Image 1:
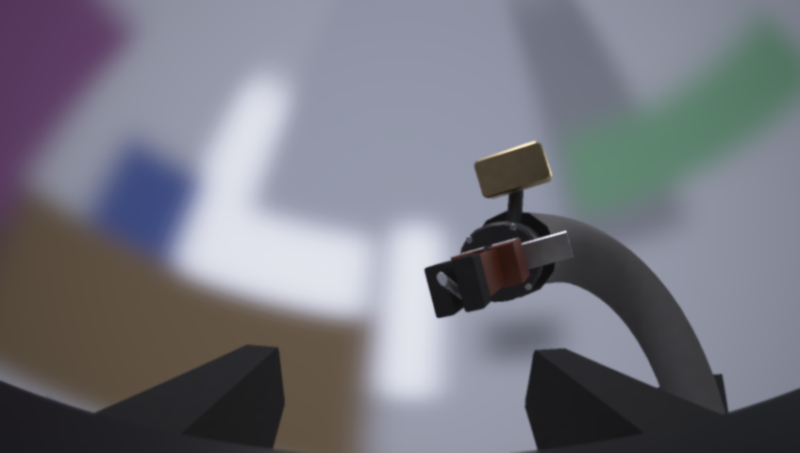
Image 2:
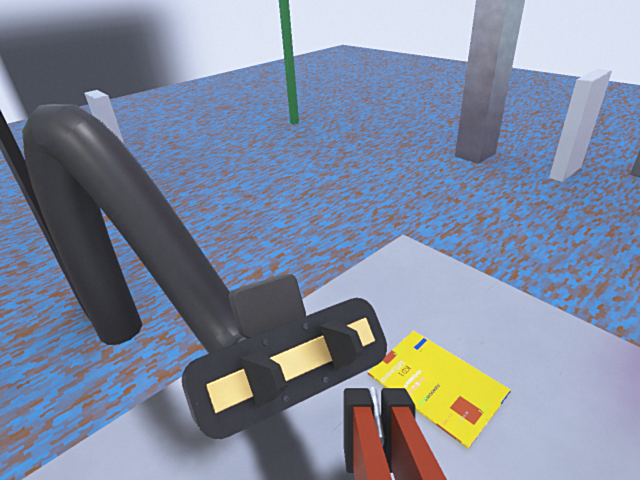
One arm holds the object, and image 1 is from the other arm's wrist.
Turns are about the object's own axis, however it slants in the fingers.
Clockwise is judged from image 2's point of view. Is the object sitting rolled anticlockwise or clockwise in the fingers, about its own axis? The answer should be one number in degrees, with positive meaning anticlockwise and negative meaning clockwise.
-19.6
